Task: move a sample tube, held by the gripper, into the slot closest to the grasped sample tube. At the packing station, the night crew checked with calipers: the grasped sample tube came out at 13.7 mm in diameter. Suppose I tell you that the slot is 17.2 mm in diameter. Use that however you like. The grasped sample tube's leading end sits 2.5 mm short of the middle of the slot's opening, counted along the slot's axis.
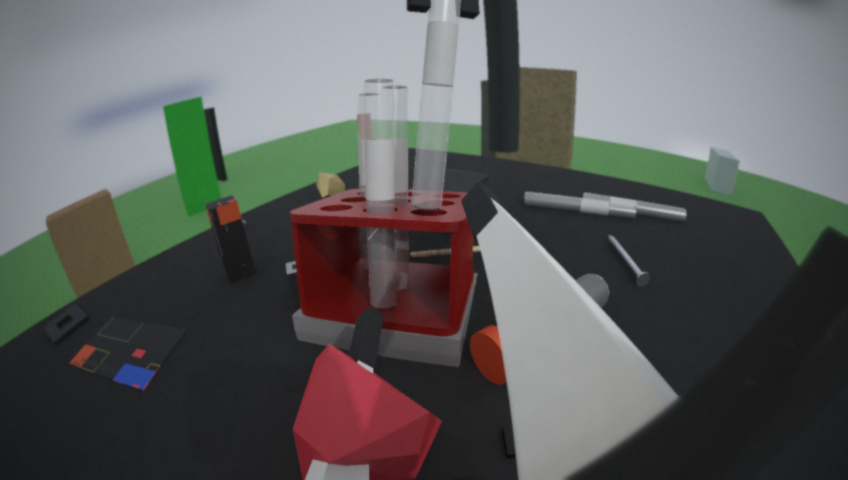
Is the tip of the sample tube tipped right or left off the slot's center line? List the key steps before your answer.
Tip at (426, 206)
50 mm back along its center line: (436, 97)
If it were straight, that would be at (426, 97)
The difference has a component of 9.5 px right
At about 2.26 px/mm, that's 9.5 / 2.26 = 4.2 mm
Its rear end leans asin(4.2 / 50) = 5° that way, so its tip points left
Final answer: left
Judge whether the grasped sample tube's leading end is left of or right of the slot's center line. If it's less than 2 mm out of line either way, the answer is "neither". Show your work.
Tip at (426, 206), slot at (428, 212)
Gap along the axis ≈ 2.5 mm
Pushed straight in, it lands at (426, 212)
Its miss has a component of 2.5 px left
Scale that way ≈ 2.15 px/mm
Offset = 2.5 / 2.15 = 1.2 mm
Final answer: neither
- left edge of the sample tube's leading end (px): (413, 205)
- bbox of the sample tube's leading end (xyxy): [413, 203, 439, 210]
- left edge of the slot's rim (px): (410, 211)
